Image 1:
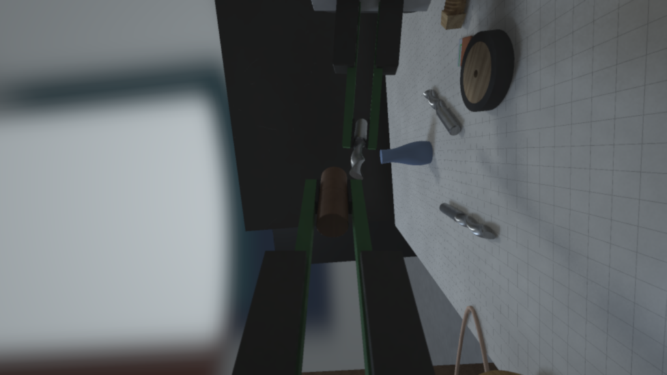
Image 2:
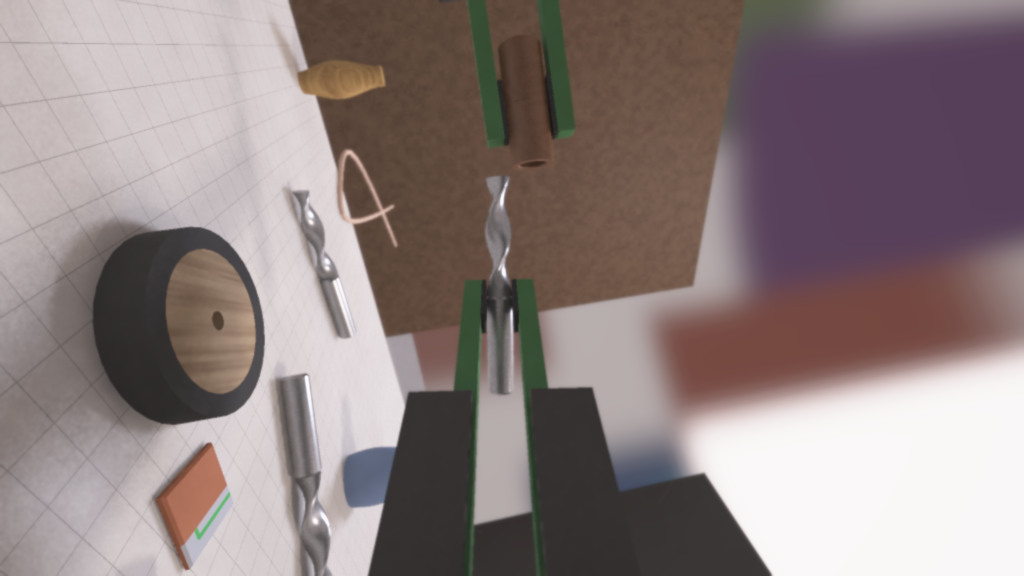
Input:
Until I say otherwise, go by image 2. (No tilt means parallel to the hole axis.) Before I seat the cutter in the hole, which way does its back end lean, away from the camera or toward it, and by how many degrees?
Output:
Toward the camera, by 2 degrees.

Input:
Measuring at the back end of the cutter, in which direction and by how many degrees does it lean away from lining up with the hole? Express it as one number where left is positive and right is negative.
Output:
+6°

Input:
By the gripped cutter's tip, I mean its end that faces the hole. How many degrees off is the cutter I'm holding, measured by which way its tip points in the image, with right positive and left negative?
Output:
6°

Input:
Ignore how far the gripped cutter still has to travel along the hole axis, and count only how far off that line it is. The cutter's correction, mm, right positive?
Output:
14.3 mm
